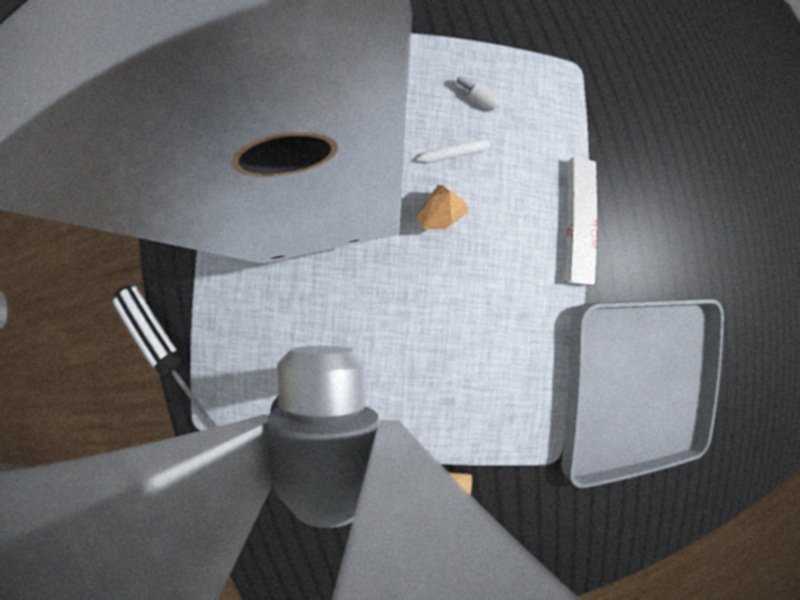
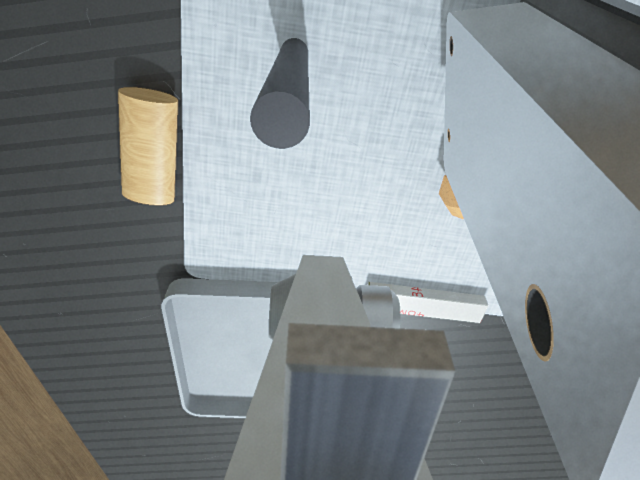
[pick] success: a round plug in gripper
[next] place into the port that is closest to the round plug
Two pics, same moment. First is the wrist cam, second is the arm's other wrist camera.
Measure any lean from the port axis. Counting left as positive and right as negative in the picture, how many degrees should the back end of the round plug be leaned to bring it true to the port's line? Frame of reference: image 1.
-11.3°

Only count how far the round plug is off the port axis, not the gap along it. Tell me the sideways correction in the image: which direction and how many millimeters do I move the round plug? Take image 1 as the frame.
Left, 0.8 mm

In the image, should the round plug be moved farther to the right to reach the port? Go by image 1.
No

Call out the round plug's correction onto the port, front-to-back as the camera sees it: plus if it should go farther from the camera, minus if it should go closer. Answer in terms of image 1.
-5.6 mm

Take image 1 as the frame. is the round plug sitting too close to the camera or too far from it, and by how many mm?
too far from the camera, 5.6 mm
